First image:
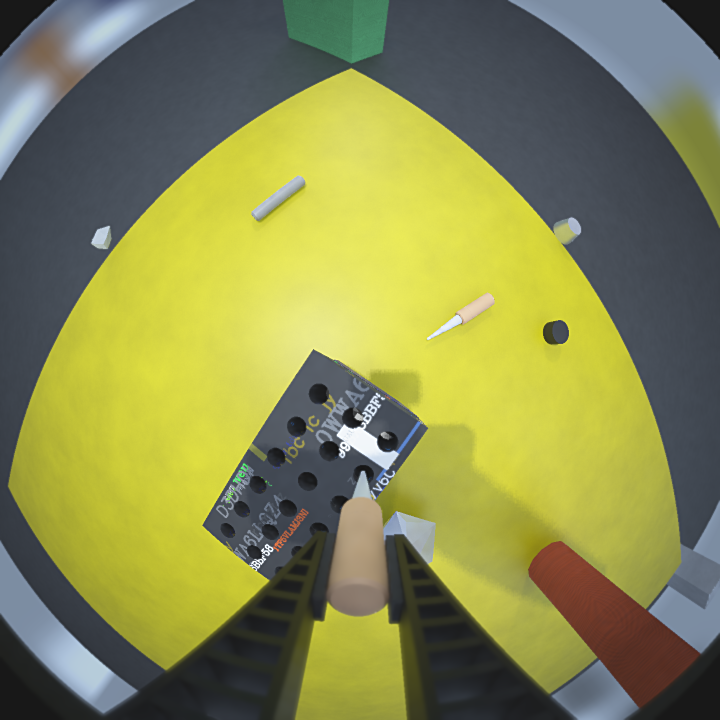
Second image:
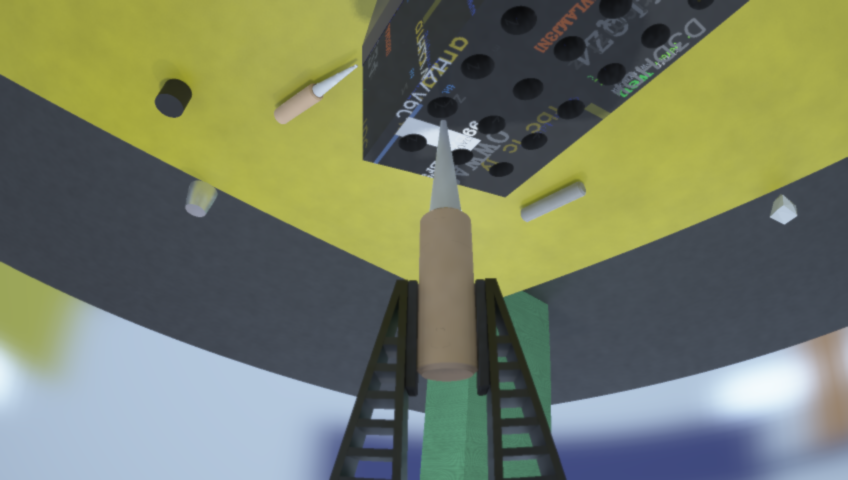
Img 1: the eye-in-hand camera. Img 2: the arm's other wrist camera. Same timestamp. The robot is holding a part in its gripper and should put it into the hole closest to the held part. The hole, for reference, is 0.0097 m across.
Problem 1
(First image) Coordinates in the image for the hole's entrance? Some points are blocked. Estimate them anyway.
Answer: (363, 474)
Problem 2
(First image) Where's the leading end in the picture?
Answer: (363, 472)
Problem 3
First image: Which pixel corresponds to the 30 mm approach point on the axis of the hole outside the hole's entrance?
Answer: (355, 497)
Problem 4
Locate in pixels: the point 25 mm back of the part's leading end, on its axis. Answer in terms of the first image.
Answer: (362, 497)
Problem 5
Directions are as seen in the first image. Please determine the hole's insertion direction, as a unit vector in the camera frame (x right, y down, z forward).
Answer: [0.11, 0.12, 0.99]
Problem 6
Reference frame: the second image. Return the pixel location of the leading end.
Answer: (443, 121)
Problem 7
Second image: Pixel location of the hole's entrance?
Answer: (442, 107)
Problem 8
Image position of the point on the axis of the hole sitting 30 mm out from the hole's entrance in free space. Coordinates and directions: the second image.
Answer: (454, 189)
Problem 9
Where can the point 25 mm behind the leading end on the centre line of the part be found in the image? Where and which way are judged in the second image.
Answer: (444, 185)
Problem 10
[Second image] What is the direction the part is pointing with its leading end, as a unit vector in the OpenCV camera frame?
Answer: [0.01, -0.85, 0.53]
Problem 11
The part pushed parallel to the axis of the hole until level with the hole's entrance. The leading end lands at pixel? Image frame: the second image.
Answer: (442, 112)
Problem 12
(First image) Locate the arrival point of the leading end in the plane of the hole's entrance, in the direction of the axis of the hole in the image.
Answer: (363, 470)
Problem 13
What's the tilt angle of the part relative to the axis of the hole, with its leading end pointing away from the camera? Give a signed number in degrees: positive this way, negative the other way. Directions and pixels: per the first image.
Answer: -4
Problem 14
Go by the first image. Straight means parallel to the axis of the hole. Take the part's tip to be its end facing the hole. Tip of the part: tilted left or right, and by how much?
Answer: Left by 6°
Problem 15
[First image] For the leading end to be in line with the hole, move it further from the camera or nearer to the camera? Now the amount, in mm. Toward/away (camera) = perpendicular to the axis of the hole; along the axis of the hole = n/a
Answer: 2 mm further
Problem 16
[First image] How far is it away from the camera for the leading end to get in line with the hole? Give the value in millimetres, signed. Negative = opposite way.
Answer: +2
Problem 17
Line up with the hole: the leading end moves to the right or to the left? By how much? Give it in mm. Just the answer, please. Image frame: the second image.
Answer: 0 mm
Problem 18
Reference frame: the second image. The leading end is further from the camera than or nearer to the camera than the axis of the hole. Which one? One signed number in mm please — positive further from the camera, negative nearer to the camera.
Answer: +2
